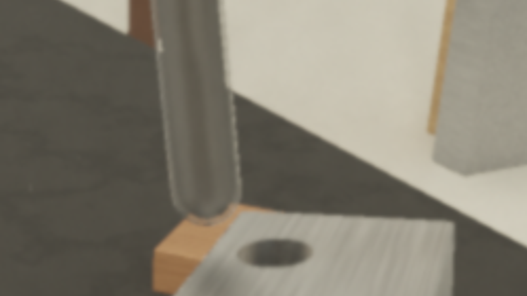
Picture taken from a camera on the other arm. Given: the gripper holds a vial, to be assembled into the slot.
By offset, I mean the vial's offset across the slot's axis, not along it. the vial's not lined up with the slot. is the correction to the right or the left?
to the right
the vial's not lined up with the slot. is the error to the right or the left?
to the left
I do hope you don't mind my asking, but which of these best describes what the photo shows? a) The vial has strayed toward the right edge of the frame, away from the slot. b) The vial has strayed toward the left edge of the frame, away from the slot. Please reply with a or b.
b
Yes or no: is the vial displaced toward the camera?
No
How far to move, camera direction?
3.2 mm toward the camera.
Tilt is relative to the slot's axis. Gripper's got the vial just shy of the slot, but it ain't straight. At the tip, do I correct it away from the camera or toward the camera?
Away
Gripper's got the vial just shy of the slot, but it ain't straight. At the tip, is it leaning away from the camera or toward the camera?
Toward
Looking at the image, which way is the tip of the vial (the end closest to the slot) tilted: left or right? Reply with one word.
right
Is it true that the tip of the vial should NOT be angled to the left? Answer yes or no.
no
